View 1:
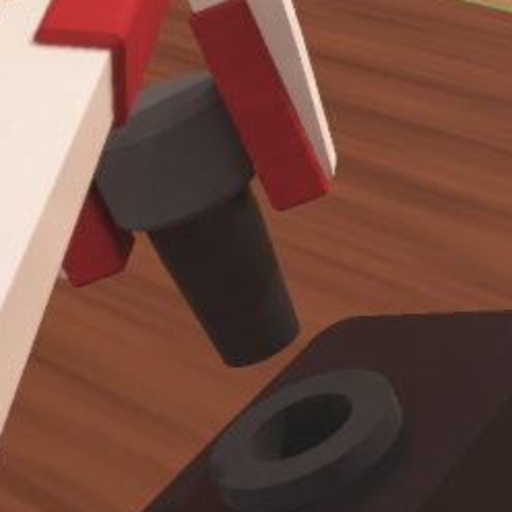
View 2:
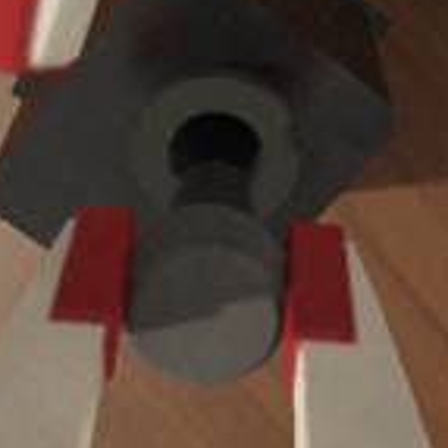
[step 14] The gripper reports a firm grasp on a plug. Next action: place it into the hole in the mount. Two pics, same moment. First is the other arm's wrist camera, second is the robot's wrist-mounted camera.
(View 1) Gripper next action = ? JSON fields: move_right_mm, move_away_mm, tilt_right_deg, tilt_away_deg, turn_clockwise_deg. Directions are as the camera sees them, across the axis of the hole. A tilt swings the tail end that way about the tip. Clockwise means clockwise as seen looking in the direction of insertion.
{"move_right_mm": -0.1, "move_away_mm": -0.2, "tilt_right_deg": 0, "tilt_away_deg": 0, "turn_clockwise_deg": 0}
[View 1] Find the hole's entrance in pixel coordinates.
(300, 426)
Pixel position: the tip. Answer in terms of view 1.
(261, 343)
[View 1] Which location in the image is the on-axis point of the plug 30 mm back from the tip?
(155, 116)
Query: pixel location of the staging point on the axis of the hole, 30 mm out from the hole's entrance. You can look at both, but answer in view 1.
(196, 206)
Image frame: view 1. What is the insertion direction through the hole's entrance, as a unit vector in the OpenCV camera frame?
[0.36, 0.89, 0.26]
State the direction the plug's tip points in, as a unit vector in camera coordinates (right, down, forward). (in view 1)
[0.36, 0.89, 0.26]
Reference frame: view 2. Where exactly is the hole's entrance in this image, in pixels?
(216, 155)
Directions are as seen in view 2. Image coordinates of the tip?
(213, 193)
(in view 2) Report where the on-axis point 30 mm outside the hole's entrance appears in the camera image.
(208, 261)
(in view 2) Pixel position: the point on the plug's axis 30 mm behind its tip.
(204, 315)
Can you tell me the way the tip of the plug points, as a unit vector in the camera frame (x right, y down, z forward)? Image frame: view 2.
[0.03, -0.50, 0.87]
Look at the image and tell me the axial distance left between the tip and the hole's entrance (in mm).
11 mm
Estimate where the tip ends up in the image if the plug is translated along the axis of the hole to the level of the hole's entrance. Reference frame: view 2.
(216, 157)
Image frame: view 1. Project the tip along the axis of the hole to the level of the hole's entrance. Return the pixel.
(300, 425)
